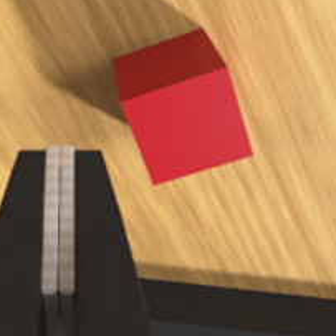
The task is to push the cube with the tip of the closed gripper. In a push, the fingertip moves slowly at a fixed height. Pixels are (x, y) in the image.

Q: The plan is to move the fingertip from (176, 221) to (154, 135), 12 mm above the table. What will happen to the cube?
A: It slides, and turns clockwise by about 25° (seen from above).
